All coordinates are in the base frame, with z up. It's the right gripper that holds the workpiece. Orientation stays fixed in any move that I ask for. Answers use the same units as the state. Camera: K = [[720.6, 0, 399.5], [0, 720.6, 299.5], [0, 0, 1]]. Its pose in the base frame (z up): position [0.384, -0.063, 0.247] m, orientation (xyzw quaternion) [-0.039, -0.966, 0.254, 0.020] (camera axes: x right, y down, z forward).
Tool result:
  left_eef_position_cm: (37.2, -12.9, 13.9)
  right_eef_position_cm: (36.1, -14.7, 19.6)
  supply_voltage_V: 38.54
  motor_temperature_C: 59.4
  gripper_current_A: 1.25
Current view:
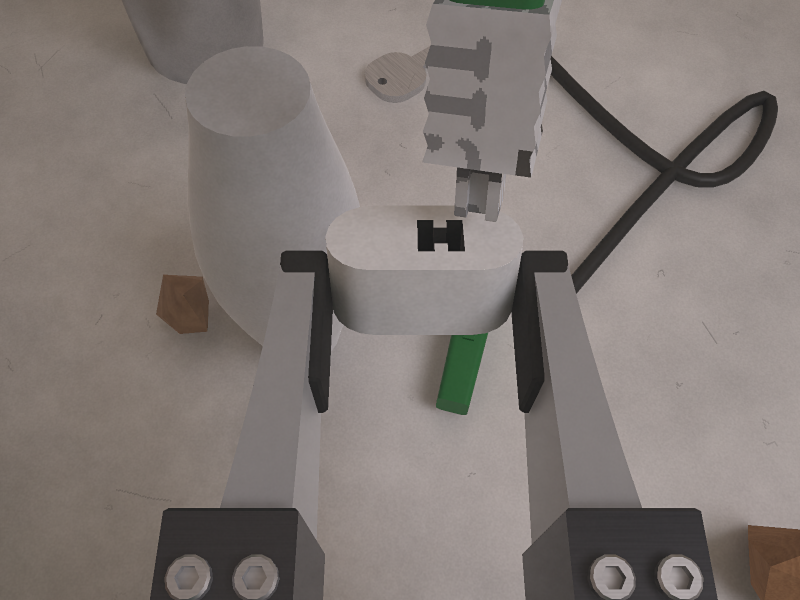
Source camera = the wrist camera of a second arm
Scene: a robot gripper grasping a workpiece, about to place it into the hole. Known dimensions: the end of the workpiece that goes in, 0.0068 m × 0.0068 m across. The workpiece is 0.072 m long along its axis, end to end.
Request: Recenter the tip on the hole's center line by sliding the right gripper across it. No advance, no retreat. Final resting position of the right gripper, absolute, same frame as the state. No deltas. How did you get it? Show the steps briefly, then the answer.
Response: Now at (36.1, -14.7, 19.6)
Move by (0.6, 0.0, 0.0)
x: 36.1 + 0.6 = 36.7
y: -14.7 + 0.0 = -14.7
z: 19.6 + 0.0 = 19.6
So: (36.7, -14.7, 19.6)

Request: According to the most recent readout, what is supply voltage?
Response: 38.54 V
